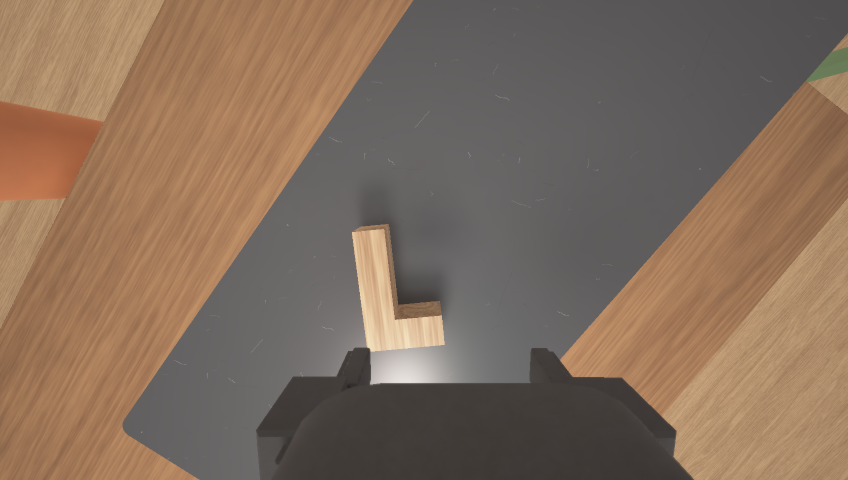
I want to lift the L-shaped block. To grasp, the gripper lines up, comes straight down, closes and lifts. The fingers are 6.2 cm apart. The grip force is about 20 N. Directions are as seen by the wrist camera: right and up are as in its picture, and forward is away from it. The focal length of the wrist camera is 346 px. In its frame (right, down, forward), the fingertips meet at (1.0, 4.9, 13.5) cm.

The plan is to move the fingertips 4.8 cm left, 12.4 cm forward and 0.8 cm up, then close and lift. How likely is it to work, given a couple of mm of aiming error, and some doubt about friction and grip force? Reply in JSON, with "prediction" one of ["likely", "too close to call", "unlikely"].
{"prediction": "unlikely"}

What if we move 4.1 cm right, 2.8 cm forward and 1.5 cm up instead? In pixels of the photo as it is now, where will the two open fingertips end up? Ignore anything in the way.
(466, 310) and (598, 310)

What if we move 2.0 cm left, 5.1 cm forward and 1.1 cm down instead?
(349, 349) and (464, 349)
